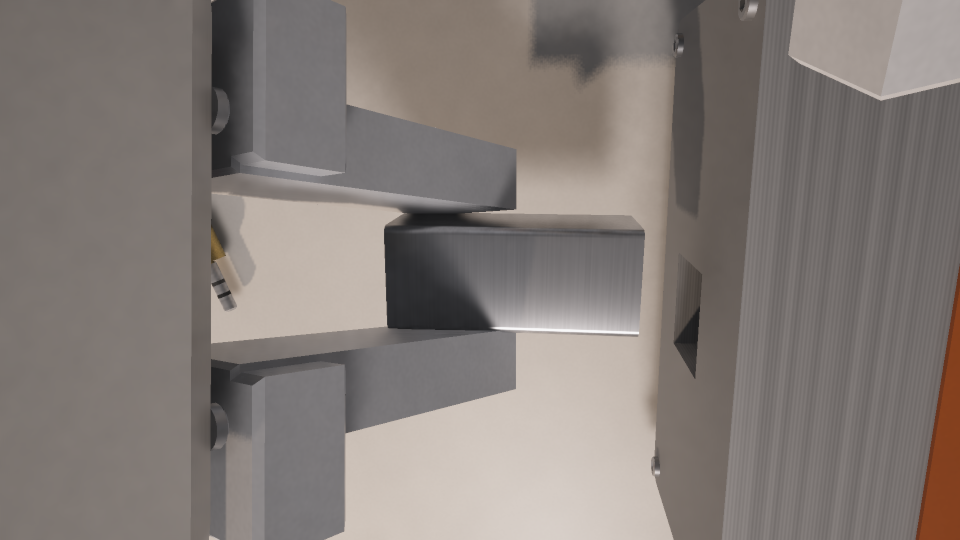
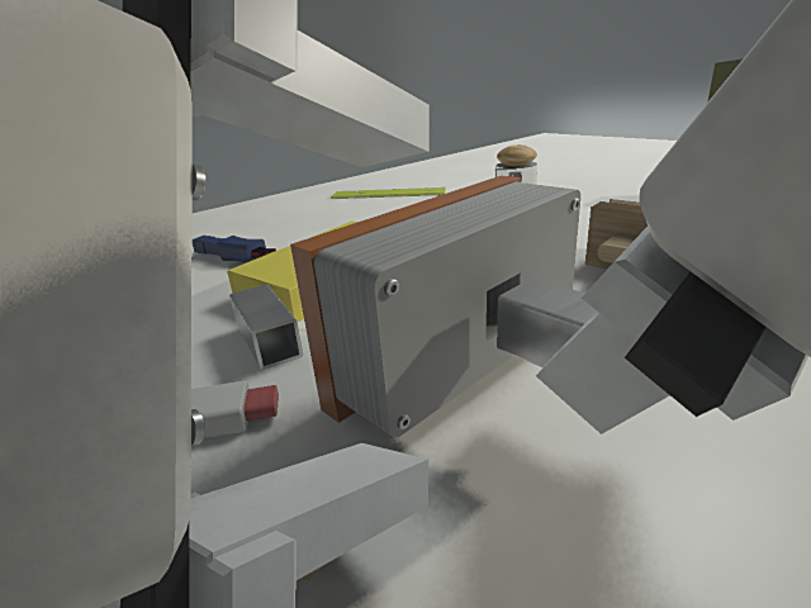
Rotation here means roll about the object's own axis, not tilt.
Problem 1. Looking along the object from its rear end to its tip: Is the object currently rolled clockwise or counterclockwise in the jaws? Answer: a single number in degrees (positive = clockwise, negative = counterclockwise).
13
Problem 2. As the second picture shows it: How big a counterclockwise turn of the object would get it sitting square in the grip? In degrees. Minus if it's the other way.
13
